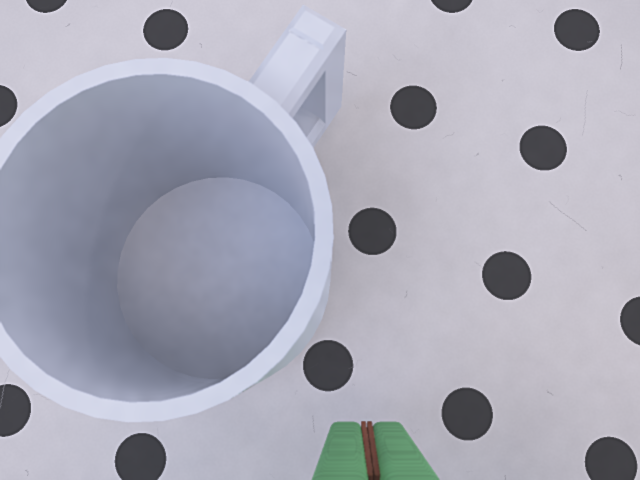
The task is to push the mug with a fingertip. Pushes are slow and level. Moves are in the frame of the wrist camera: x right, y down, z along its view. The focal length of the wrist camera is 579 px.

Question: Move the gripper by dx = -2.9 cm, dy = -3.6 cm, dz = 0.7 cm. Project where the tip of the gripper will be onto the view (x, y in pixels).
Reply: [254, 294]

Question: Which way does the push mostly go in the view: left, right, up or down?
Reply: up

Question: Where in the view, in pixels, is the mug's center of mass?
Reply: [211, 243]

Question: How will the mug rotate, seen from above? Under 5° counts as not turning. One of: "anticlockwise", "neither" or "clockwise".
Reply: neither

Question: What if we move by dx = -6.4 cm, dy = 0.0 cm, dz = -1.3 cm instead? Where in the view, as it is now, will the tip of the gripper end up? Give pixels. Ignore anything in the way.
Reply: [90, 461]

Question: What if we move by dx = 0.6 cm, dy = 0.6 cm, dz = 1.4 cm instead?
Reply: [384, 445]

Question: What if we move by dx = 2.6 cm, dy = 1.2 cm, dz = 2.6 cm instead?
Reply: [448, 451]
